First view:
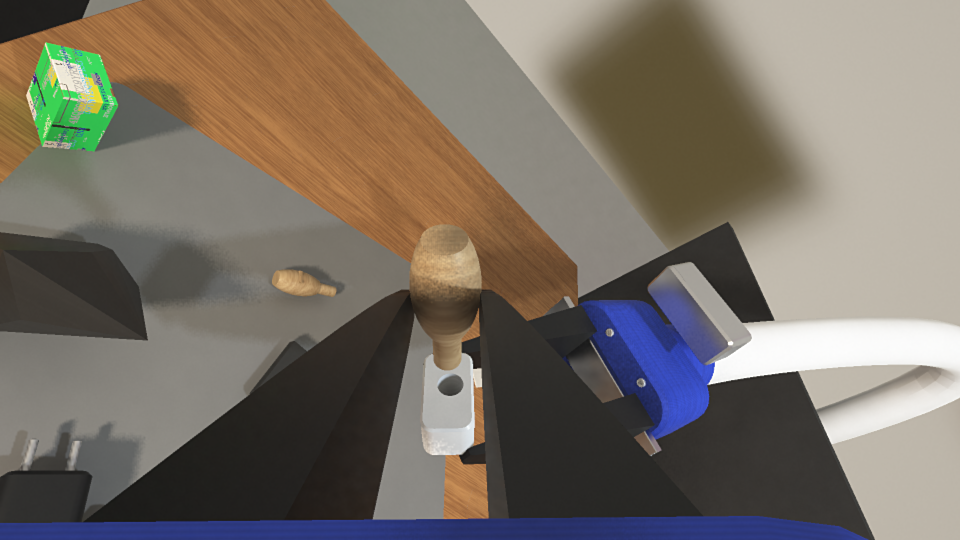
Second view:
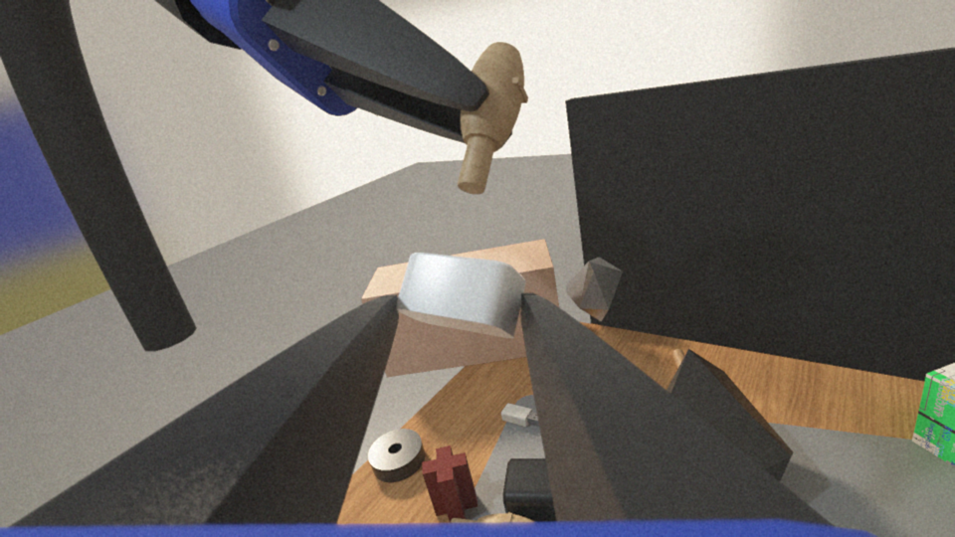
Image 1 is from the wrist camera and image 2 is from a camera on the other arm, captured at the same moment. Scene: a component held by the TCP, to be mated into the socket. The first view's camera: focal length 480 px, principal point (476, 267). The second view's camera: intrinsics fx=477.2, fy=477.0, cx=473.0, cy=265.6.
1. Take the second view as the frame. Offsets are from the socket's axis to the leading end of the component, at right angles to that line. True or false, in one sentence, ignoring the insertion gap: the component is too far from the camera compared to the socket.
True, it is too far from the camera.
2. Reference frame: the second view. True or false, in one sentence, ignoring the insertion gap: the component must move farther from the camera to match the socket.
False, it must not move farther from the camera.
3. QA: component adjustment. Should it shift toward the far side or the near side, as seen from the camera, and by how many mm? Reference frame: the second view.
Near side, 4.3 mm
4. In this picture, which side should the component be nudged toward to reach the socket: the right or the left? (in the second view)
It should be nudged toward the right.
